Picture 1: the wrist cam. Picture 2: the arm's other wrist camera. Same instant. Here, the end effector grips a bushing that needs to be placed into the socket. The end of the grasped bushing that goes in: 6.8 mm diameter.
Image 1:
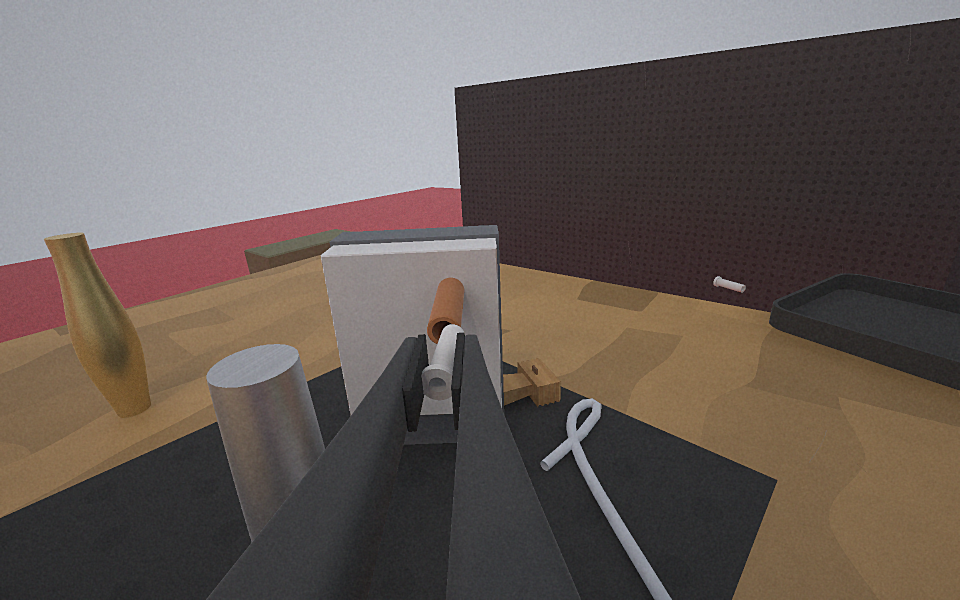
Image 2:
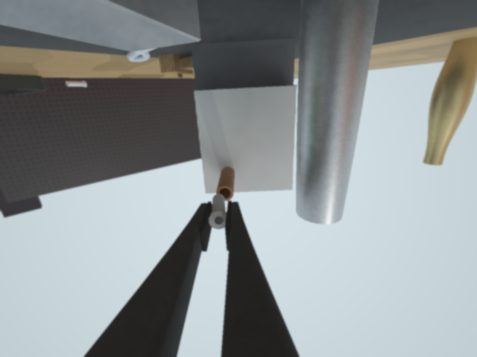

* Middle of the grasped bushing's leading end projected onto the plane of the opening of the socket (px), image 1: (454, 327)
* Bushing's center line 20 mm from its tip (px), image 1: (440, 374)
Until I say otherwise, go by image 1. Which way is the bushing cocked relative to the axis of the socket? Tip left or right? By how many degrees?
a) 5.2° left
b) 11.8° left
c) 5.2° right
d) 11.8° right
c
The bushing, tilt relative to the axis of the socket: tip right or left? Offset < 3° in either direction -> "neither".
Right
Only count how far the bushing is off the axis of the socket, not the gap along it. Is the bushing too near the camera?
Yes
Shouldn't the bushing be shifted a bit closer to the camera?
No
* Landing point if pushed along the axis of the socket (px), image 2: (219, 195)
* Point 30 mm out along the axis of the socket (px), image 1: (433, 387)
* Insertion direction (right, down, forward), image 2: [0.00, -0.35, 0.93]
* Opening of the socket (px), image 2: (224, 193)
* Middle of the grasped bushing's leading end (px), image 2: (218, 199)
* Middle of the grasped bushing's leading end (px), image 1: (453, 334)
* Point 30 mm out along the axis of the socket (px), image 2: (220, 221)
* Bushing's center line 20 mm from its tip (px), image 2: (218, 216)
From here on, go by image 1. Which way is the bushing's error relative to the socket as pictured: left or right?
Right
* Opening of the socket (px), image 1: (443, 331)
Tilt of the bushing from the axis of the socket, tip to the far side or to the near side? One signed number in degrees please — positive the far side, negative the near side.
-3.8
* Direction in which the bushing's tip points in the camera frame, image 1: [0.10, -0.40, 0.91]
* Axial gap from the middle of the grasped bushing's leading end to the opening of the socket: 5 mm
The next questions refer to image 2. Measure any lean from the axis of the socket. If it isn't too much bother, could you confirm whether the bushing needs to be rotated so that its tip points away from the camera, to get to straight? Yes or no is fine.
No
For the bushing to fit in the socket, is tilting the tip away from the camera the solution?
No
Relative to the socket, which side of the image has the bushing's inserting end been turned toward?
Left
